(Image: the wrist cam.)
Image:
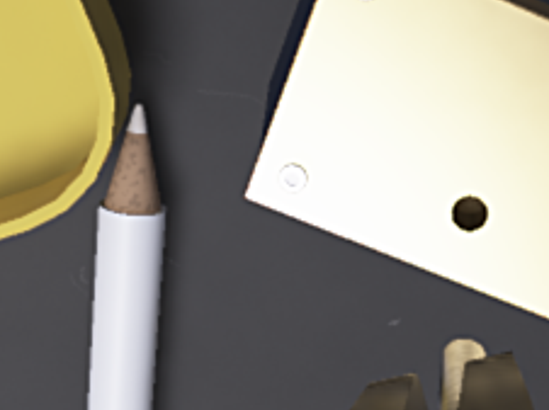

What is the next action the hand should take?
It's lined up and straight, so guide it straight in.
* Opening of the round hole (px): (469, 213)
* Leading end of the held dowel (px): (463, 359)
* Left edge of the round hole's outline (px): (450, 213)
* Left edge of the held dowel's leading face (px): (441, 360)
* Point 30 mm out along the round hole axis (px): (466, 273)
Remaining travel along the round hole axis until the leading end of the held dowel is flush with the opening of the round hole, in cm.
Hard to tell from nearly end-on: about 4.8 to 6.8 cm. A look from the side would help.
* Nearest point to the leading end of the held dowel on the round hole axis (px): (463, 363)
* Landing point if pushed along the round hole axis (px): (470, 211)
